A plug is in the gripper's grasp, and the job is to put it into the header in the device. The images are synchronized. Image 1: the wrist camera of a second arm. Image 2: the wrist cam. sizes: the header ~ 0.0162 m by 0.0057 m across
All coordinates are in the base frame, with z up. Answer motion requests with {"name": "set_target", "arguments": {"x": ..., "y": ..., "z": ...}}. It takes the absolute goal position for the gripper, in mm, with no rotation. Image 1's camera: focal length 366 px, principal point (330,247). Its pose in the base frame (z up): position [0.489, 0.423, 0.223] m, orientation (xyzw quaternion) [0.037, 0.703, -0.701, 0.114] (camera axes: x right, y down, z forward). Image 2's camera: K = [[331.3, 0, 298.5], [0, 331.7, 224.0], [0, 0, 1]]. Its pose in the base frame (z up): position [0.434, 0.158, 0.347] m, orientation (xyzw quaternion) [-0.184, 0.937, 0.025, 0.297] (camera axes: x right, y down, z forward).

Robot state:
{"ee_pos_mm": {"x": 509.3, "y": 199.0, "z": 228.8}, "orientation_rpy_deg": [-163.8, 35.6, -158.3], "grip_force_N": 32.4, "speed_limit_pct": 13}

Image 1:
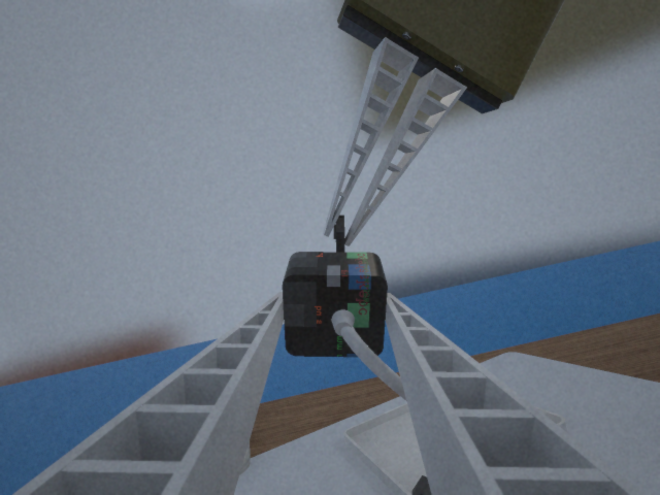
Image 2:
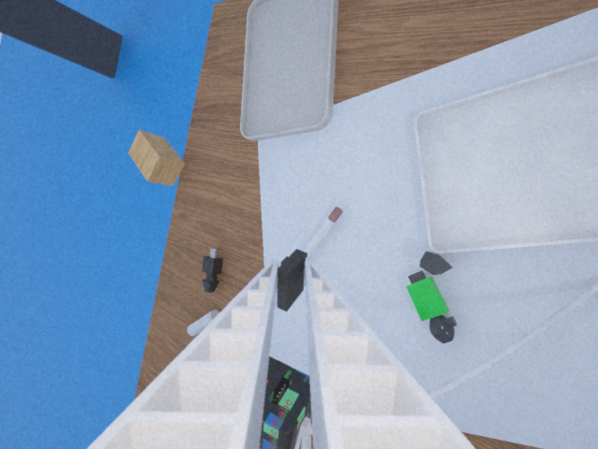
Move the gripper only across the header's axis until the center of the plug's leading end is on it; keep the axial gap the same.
{"name": "set_target", "arguments": {"x": 508.7, "y": 199.6, "z": 230.4}}
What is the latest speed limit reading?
13%
